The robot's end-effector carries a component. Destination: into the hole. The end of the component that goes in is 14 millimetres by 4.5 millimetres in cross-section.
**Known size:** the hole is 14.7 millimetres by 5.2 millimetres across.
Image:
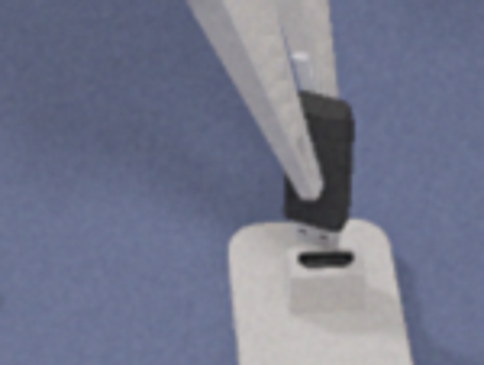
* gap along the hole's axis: 2.8 mm
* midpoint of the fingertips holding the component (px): (322, 172)
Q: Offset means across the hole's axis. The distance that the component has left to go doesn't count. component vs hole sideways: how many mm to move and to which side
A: 3.2 mm, right
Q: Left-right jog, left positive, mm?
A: -3.2 mm
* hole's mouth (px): (326, 260)
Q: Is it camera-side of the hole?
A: No.
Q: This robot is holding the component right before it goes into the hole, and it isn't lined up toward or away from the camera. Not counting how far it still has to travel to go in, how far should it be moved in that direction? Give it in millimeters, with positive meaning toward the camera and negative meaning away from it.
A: +4.7 mm
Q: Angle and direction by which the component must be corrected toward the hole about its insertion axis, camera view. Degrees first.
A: 27° counterclockwise
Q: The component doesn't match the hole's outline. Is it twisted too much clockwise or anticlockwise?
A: clockwise
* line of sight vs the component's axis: 45°
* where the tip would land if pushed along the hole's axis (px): (315, 247)
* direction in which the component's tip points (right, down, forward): [0.00, 0.79, 0.61]
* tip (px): (315, 239)
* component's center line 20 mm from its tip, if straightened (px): (318, 187)
